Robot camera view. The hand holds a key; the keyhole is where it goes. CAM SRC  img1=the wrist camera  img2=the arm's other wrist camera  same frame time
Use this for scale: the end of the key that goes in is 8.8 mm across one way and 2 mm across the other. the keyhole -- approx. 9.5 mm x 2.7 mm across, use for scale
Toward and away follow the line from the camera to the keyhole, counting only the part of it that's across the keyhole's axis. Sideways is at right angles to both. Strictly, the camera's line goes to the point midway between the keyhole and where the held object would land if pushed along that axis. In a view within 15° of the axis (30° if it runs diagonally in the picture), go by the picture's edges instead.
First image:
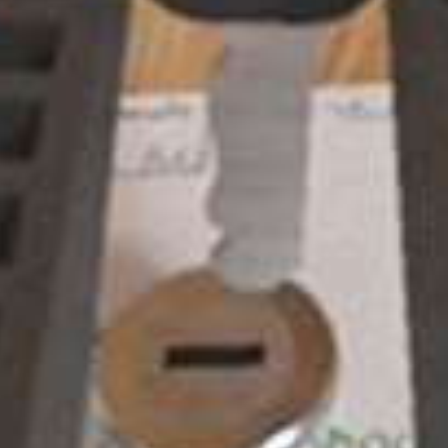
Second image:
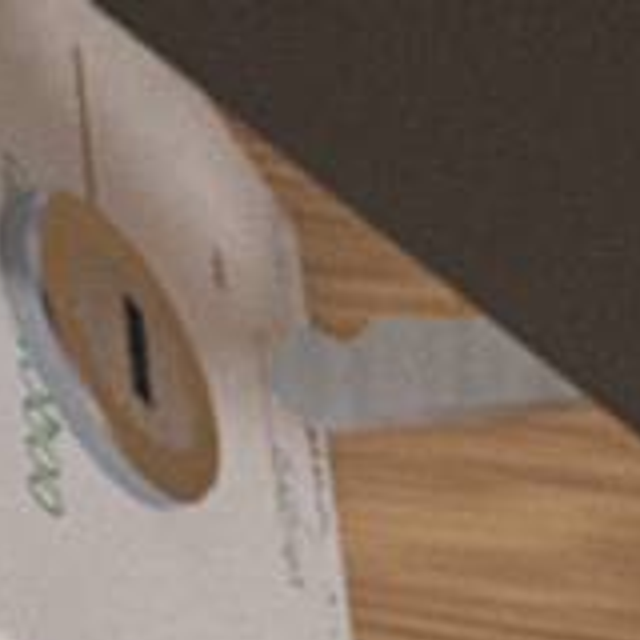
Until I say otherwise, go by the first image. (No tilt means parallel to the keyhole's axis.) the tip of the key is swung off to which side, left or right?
left
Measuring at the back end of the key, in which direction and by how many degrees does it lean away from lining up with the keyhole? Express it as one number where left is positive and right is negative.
-8°
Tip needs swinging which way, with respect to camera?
Toward the camera.
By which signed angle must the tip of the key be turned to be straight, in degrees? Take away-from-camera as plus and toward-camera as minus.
-2°
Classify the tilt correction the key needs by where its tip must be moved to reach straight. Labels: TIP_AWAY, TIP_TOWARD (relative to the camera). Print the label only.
TIP_TOWARD
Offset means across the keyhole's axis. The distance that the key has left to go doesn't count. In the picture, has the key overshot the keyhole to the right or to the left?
It has overshot to the right.
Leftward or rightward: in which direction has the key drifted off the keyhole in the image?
Rightward
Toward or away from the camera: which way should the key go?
Away from the camera
